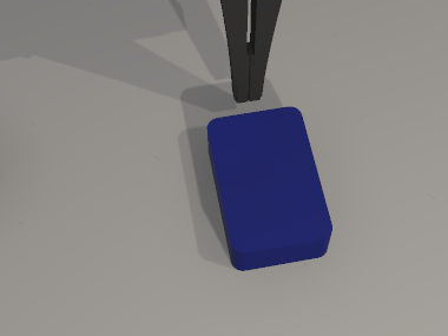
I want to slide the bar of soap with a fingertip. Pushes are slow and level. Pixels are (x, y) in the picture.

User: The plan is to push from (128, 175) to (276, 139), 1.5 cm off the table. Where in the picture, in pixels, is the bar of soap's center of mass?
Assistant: (266, 186)

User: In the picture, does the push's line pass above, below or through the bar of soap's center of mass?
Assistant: Above it

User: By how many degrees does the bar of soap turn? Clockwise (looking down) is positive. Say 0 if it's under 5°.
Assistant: 43
